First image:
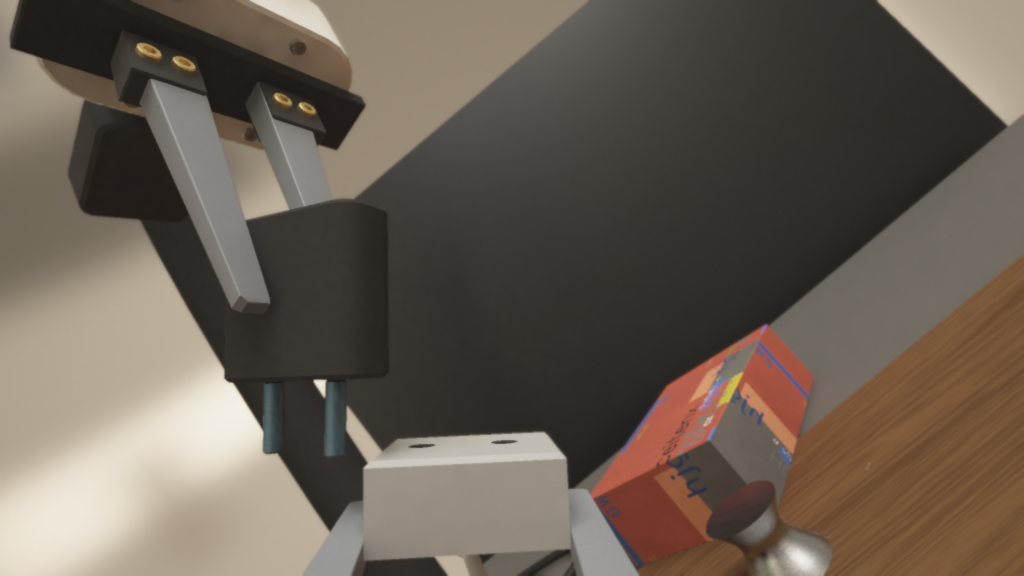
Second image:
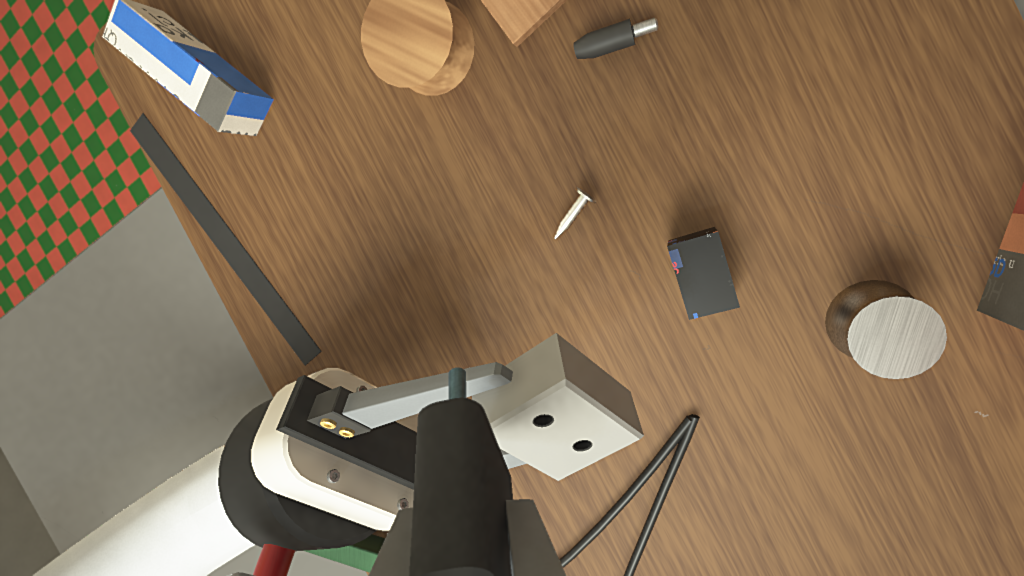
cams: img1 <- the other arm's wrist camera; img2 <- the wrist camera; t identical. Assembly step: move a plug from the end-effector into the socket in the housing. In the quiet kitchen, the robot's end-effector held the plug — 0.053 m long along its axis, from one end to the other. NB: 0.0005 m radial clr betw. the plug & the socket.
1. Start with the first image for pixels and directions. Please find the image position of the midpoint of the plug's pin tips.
(303, 454)

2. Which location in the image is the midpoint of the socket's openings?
(463, 443)

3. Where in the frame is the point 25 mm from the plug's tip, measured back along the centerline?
(304, 339)

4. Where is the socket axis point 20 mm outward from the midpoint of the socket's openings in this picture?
(460, 356)

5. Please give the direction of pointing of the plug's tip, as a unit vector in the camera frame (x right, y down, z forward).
[0.04, 0.99, -0.14]

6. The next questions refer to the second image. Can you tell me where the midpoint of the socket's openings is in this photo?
(563, 433)

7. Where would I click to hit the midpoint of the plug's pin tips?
(466, 394)

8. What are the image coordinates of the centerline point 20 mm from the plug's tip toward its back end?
(468, 462)

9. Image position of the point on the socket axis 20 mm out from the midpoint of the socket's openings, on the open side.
(575, 498)

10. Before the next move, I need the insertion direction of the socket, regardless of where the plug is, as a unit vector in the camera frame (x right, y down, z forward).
[-0.08, -0.66, 0.75]

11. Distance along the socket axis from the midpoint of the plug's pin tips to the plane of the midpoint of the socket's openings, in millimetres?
0.2 mm

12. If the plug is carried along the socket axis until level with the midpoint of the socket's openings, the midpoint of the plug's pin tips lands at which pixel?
(466, 393)

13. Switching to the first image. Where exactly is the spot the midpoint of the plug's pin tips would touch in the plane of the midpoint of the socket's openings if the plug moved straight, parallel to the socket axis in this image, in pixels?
(303, 455)

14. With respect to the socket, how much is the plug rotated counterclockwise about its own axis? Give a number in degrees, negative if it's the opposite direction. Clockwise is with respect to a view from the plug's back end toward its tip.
-30

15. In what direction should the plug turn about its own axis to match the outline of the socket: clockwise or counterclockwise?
Counterclockwise

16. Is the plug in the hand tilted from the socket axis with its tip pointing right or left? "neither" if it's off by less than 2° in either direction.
neither

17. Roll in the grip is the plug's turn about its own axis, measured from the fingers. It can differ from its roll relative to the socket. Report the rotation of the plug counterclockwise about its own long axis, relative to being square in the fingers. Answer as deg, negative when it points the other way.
+12

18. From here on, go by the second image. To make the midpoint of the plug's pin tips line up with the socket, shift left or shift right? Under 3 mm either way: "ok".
Right

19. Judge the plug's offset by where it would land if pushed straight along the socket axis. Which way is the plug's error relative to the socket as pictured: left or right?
Left
